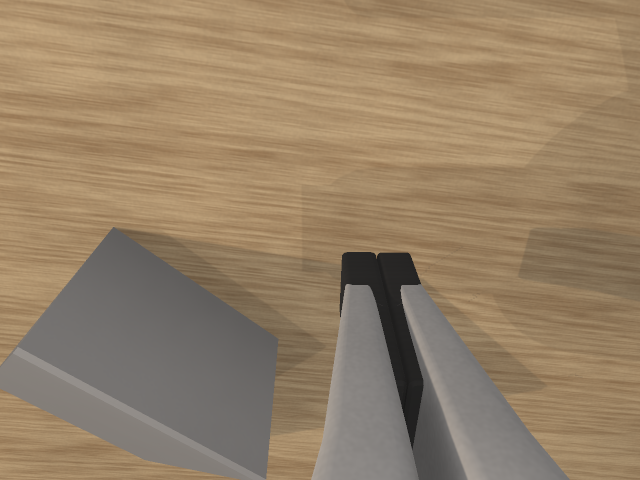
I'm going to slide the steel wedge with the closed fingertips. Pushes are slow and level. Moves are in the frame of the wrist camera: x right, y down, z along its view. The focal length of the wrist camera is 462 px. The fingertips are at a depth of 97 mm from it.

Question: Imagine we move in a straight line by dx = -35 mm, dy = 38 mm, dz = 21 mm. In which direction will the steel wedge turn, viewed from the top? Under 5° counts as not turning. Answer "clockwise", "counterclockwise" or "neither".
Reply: clockwise

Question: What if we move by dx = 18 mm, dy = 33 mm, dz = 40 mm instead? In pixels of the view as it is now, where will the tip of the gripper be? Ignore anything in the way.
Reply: (417, 380)

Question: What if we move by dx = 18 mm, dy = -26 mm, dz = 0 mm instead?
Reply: (459, 160)

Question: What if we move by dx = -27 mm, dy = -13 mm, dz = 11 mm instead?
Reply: (254, 222)

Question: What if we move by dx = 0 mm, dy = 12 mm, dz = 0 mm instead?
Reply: (373, 338)
